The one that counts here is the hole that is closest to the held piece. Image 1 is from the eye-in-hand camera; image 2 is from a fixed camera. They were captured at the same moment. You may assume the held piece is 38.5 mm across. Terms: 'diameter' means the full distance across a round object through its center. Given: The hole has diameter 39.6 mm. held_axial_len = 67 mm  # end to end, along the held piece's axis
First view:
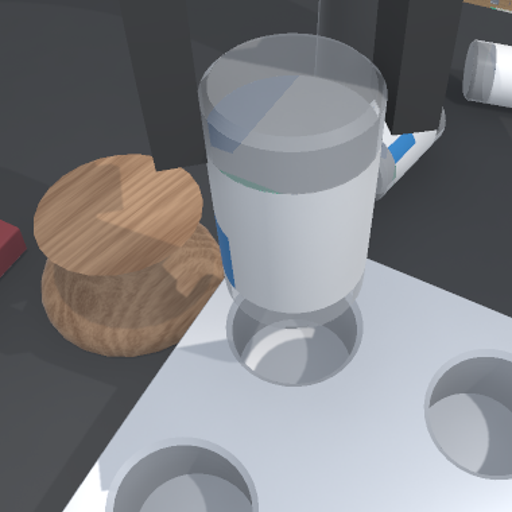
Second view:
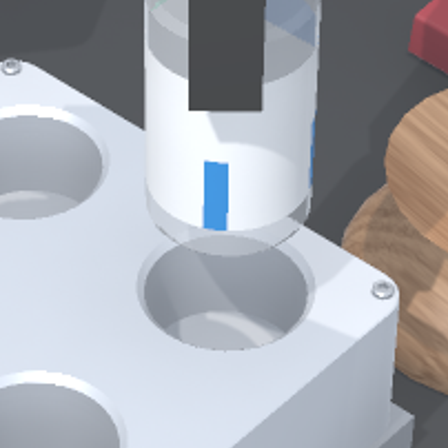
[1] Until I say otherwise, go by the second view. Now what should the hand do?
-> It's lined up and straight, so guide it straight in.

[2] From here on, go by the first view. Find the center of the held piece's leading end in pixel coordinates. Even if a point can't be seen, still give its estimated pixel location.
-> (294, 273)

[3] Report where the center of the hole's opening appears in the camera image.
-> (294, 324)

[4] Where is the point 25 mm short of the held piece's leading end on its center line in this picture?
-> (293, 214)

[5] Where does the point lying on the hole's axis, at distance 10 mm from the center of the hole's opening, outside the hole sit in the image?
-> (294, 307)

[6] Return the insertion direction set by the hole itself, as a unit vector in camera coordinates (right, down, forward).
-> [0.00, 0.59, 0.81]

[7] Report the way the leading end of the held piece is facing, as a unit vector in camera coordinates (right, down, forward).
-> [0.00, 0.59, 0.81]

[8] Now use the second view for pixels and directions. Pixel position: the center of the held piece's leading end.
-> (227, 204)

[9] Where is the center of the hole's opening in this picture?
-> (225, 286)

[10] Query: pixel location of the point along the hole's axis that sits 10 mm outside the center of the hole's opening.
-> (226, 256)

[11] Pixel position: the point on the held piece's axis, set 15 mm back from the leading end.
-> (228, 157)

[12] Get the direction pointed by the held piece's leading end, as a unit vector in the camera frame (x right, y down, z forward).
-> [0.07, 0.72, 0.69]

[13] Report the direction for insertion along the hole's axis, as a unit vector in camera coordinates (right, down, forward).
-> [0.07, 0.72, 0.69]

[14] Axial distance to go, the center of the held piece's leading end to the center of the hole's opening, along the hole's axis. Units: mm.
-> 27.5 mm

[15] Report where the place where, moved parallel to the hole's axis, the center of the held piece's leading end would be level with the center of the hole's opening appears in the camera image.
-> (225, 286)

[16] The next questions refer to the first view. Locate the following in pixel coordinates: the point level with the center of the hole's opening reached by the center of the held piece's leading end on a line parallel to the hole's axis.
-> (295, 324)

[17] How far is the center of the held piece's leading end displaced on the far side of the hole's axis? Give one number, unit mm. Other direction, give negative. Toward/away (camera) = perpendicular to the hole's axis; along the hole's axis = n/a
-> 0.1
